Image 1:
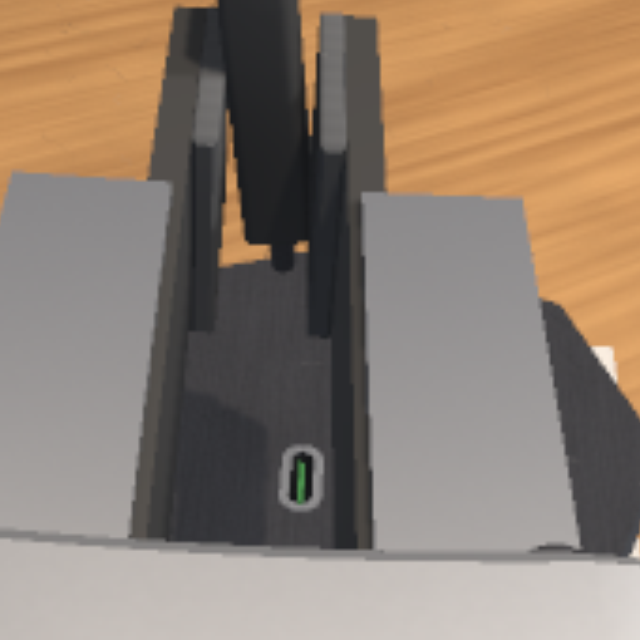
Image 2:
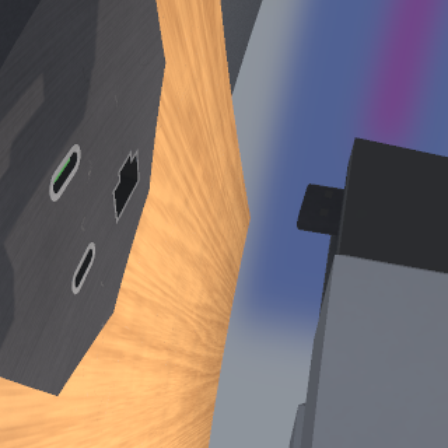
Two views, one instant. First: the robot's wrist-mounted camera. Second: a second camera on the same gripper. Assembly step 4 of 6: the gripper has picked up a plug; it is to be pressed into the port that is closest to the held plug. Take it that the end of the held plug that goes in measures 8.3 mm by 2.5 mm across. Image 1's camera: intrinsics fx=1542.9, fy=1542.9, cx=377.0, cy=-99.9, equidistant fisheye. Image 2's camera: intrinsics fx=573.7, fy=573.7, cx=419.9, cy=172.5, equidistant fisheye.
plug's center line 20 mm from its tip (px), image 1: [269, 100]
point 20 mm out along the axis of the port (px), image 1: [309, 362]
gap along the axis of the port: 37 mm
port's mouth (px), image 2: [65, 172]
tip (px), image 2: [302, 205]
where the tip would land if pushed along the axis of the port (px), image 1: [271, 475]
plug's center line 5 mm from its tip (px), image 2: [337, 211]
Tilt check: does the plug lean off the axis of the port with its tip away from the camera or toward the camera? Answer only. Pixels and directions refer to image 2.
away
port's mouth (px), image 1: [301, 477]
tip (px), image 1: [283, 247]
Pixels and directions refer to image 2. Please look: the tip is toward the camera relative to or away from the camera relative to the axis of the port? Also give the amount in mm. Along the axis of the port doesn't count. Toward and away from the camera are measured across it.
3 mm toward
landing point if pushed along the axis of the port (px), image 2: [62, 153]
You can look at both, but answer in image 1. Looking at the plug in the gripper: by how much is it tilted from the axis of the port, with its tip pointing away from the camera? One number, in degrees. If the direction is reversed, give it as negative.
4
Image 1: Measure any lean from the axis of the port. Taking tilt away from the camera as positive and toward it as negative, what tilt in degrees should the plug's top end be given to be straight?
+4°
